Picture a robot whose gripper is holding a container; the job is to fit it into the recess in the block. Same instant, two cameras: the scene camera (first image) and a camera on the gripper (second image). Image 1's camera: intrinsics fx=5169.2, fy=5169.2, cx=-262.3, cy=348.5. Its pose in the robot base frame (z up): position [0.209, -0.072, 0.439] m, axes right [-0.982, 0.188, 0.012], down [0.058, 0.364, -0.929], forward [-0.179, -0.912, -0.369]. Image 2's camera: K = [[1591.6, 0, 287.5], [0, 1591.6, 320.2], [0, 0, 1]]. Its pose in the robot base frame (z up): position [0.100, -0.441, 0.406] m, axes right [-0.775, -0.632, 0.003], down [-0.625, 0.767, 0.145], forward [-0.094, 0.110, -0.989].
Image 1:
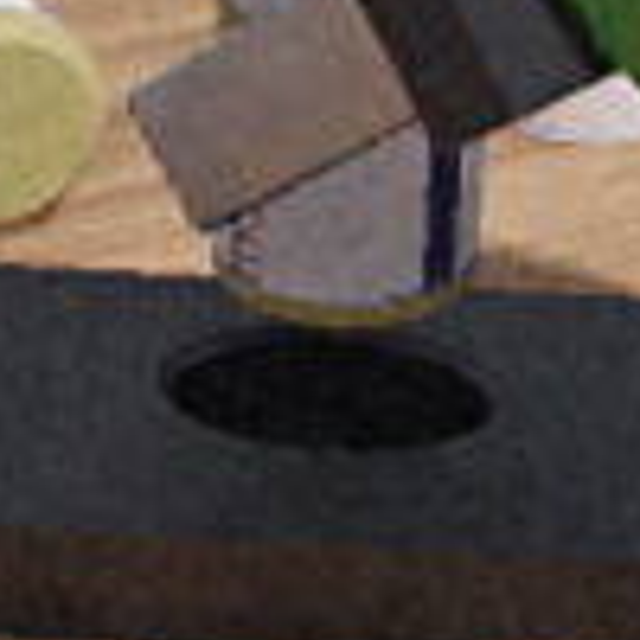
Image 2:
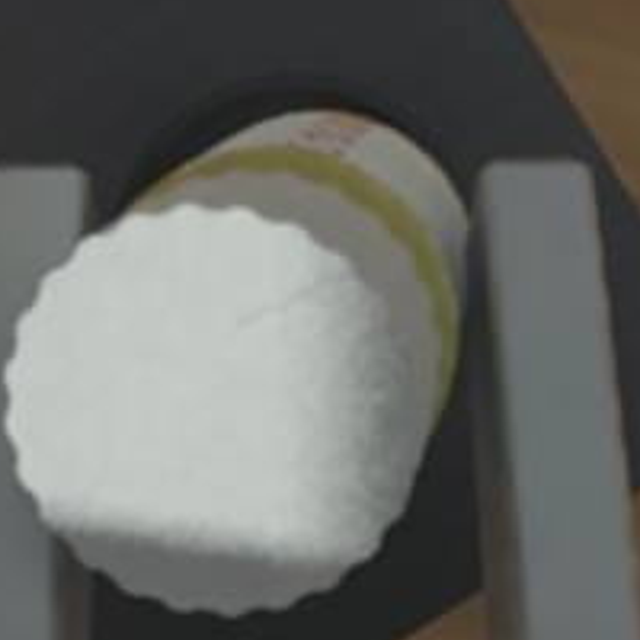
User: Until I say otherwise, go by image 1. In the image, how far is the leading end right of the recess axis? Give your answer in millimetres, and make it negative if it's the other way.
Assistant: 0.5

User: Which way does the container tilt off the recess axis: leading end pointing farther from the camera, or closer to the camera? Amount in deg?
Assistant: farther, 11°

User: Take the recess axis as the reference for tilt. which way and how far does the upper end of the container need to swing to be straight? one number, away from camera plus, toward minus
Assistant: +11°

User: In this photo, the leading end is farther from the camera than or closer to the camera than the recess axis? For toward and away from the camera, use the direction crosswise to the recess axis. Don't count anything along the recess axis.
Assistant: farther

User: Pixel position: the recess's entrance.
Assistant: (329, 385)

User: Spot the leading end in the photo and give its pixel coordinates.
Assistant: (342, 277)

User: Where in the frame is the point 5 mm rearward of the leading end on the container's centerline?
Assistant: (345, 222)

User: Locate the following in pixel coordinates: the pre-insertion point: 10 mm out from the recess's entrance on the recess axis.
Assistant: (336, 265)

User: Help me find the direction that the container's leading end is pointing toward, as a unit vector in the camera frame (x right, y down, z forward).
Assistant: [0.03, 0.85, 0.53]

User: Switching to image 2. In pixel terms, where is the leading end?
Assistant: (325, 258)

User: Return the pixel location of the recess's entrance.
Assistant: (294, 256)

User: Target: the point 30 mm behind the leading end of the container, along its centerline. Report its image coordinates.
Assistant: (243, 370)

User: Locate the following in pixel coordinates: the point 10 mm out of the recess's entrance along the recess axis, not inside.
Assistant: (295, 271)

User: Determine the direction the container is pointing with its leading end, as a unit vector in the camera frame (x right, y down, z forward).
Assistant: [0.16, -0.23, 0.96]

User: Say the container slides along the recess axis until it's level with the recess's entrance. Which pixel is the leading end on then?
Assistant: (322, 247)

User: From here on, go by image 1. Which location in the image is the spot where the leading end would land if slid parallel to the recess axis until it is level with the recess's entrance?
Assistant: (337, 375)
